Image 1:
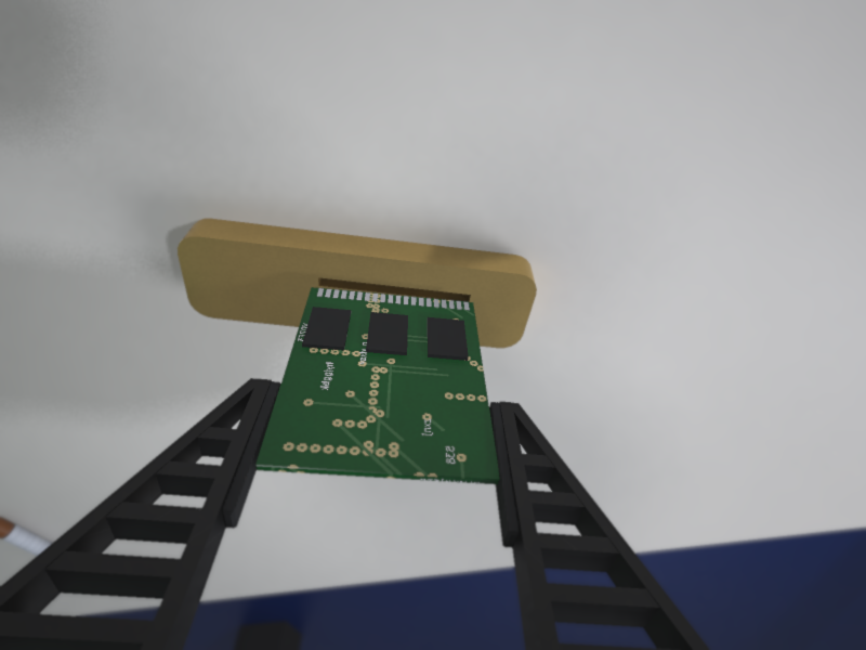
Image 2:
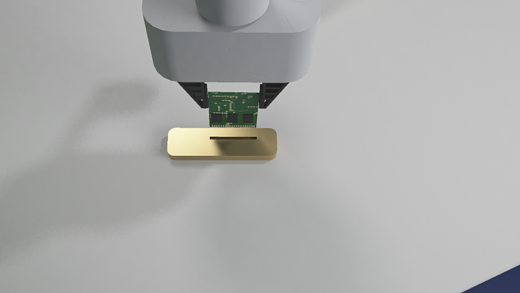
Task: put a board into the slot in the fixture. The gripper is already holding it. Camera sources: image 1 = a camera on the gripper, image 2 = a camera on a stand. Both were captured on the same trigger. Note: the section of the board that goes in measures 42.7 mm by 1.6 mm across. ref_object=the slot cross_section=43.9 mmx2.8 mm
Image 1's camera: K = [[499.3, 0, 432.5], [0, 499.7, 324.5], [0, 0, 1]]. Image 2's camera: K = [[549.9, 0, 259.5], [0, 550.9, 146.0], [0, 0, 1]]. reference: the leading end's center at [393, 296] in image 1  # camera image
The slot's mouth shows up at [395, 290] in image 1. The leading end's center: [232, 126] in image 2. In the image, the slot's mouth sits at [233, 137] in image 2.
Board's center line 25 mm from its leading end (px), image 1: [388, 359]
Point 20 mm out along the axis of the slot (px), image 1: [389, 335]
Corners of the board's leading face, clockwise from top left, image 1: [312, 286], [472, 301], [471, 306], [312, 291]
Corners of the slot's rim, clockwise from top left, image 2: [209, 136], [256, 136], [256, 139], [209, 139]
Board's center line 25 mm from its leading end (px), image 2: [233, 112]
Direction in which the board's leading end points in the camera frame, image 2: [-0.06, 0.47, 0.88]
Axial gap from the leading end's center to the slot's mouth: 11.2 mm
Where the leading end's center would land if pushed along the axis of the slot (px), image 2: [233, 132]
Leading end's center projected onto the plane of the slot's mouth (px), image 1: [396, 273]
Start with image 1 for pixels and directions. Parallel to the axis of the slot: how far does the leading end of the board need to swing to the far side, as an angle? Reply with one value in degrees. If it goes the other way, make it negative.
-3
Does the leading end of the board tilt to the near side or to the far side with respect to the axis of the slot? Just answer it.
Far side
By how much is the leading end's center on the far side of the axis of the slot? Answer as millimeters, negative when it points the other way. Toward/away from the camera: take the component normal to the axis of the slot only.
-6.0
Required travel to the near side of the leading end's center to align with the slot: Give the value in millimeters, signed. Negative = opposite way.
-6.0
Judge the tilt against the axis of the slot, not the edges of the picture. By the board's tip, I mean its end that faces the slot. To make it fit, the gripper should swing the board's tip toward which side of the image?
Right
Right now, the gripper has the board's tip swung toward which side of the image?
Left
